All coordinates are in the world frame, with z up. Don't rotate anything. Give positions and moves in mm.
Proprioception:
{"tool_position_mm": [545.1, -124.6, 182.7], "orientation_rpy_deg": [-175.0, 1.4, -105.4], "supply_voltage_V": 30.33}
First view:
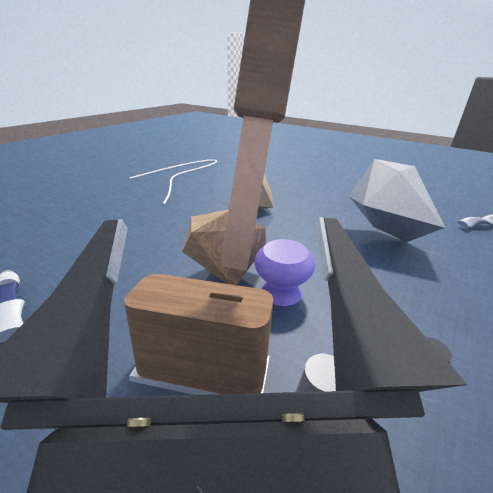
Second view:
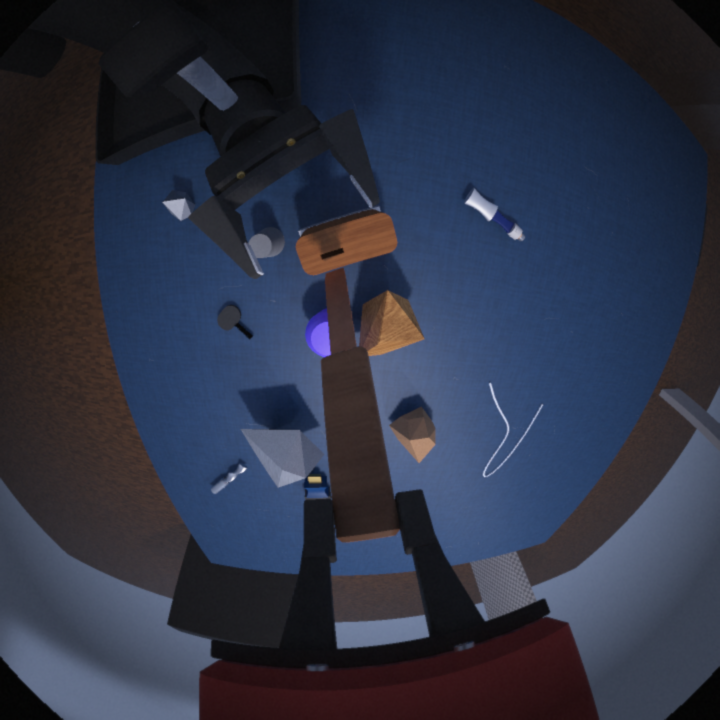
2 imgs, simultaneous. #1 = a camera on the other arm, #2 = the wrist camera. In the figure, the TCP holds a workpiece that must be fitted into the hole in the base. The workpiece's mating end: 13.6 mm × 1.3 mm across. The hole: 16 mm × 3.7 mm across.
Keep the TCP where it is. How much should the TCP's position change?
[0.0, 0.0, 0.0]

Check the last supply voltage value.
30.33 V
